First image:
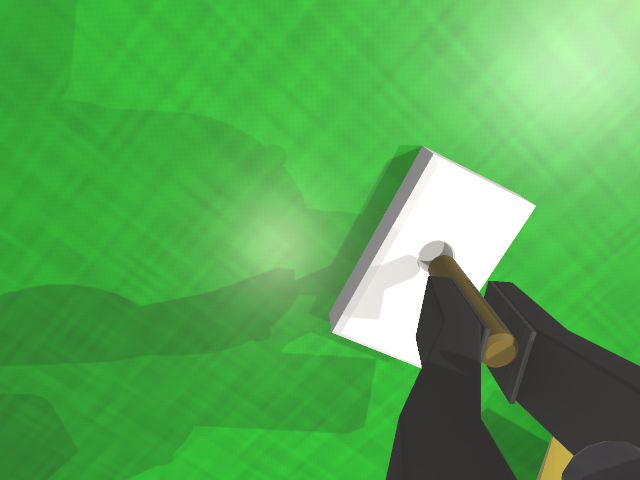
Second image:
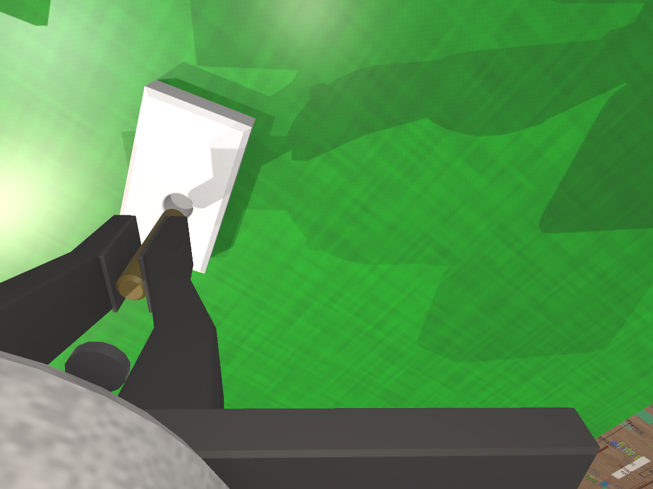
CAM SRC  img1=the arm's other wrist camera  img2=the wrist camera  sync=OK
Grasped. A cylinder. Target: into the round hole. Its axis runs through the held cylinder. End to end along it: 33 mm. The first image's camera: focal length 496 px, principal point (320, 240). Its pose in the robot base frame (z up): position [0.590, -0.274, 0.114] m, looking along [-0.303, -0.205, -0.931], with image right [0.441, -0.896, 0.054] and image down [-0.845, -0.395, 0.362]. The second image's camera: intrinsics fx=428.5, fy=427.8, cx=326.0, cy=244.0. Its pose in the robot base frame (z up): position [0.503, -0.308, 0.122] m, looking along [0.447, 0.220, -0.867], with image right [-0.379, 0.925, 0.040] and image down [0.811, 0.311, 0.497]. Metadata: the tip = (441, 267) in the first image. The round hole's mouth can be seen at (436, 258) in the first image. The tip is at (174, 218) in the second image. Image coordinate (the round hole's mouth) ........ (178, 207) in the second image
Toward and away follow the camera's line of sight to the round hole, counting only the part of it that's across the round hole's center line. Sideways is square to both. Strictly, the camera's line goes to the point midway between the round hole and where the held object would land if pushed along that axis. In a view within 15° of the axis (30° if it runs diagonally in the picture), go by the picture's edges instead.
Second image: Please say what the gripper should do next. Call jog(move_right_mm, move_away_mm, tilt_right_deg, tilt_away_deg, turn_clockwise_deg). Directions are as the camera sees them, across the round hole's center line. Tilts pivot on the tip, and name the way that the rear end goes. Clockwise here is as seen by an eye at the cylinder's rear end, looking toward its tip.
jog(-0.7, -0.1, 0, 0, 0)
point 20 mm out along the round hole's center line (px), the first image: (464, 299)
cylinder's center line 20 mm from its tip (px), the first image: (472, 312)
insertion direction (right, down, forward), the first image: [-0.05, -0.36, 0.93]
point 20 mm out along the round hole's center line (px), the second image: (156, 242)
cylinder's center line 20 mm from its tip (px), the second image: (150, 257)
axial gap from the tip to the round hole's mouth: 6.1 mm
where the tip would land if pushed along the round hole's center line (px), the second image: (180, 208)
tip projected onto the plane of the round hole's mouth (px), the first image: (434, 255)
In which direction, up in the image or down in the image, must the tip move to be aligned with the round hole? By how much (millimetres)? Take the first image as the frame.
down, 0.5 mm
